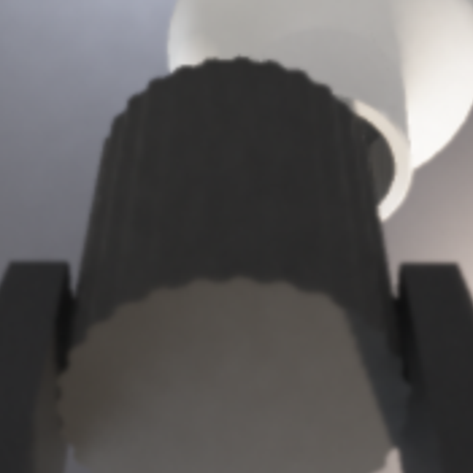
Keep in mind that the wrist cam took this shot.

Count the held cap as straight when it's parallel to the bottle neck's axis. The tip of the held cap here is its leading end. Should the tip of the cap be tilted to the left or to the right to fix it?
The tip should be tilted to the right.
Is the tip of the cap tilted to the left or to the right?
The tip is tilted to the left.
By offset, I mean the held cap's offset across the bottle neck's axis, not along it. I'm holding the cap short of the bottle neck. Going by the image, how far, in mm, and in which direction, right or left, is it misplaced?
7.4 mm, left
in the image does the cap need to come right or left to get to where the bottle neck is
right
